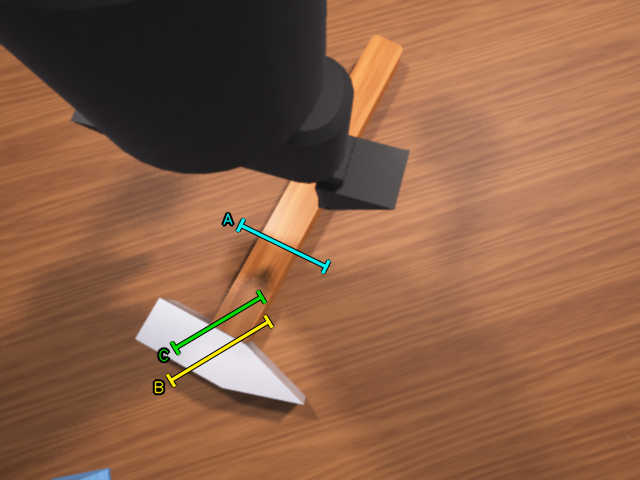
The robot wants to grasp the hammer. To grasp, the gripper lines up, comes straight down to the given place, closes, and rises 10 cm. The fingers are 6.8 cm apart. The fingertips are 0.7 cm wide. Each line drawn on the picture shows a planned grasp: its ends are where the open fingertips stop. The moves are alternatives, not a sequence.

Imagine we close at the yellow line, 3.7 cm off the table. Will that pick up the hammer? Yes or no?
No

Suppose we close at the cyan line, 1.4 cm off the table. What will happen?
It swings in the fingers, since they grip too far from its center of mass.
